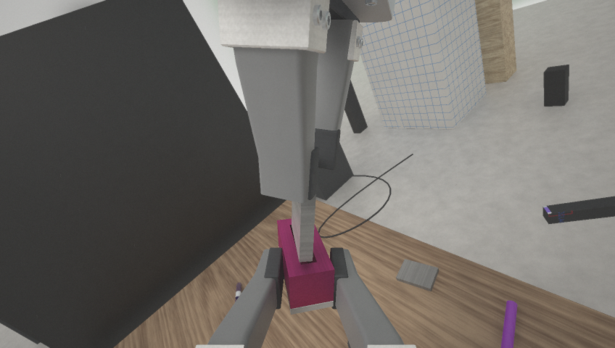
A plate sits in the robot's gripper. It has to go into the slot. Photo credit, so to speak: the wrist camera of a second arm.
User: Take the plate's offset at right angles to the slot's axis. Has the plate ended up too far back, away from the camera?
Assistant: No

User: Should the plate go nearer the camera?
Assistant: No

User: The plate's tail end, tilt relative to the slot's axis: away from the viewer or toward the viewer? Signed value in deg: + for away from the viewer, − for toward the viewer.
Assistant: +3

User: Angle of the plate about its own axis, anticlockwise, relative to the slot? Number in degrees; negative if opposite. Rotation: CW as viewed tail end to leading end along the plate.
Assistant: -3

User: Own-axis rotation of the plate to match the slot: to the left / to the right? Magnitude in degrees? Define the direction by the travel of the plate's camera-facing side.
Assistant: 3° right

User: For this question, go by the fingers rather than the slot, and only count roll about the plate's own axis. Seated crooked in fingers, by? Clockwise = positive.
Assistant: -29°

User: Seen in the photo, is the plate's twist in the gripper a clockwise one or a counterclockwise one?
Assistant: It's a counterclockwise twist.

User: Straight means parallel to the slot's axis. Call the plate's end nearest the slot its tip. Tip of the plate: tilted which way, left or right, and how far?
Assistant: 3° to the left

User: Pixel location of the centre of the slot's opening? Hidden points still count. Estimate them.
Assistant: [301, 241]

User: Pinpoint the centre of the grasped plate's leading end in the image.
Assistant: [300, 241]

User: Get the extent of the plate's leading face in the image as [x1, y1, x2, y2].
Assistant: [291, 225, 312, 262]

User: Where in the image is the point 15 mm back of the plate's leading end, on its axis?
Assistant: [301, 217]

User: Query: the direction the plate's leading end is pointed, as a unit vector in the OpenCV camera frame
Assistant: [-0.04, 0.94, 0.34]

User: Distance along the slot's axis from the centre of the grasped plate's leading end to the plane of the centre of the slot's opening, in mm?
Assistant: 1.0 mm

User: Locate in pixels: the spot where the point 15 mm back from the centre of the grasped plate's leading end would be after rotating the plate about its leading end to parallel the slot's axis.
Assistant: [300, 217]

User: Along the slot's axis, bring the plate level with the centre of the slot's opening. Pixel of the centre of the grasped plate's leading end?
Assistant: [300, 243]
